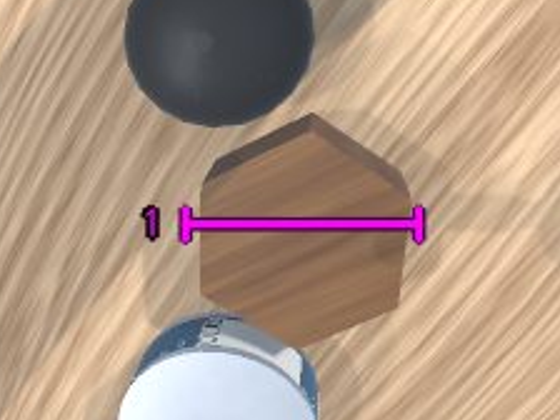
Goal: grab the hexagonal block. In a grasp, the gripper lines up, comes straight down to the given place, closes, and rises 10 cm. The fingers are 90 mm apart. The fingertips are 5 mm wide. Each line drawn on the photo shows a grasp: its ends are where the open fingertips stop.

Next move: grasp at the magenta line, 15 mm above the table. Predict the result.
It's held firmly, and lifts cleanly.
